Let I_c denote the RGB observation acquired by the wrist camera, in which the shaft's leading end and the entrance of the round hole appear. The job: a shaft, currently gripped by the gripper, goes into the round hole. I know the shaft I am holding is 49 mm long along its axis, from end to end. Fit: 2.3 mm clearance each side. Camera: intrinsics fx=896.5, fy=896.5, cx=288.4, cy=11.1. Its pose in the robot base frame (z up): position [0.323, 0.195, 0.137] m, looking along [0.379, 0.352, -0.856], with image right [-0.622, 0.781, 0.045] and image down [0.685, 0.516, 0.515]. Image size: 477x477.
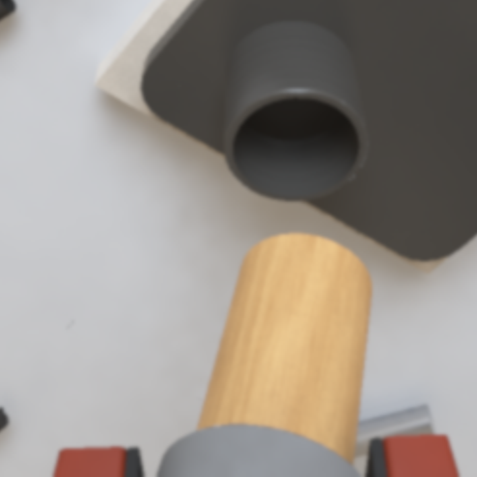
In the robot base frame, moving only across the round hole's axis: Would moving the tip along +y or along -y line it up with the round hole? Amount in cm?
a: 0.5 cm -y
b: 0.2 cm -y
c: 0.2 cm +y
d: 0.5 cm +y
d
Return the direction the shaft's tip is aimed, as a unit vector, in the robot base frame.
[-0.14, 0.15, -0.98]
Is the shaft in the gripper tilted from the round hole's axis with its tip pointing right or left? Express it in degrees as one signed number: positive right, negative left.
12
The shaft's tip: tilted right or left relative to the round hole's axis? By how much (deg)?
right, 12°
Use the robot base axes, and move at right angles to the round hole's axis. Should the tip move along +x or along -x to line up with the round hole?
+x
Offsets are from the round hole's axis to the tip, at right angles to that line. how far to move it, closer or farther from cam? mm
farther, 7 mm
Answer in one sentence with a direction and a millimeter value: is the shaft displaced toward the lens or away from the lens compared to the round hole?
It is displaced 7 mm toward the lens.
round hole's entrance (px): x=296, y=148
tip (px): x=307, y=273
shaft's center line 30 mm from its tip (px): x=274, y=445
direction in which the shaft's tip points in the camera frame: [0.16, -0.52, 0.84]
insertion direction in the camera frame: [-0.05, -0.51, 0.86]
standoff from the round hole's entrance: 4.0 cm
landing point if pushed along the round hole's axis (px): x=294, y=121
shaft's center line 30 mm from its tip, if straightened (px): x=321, y=445
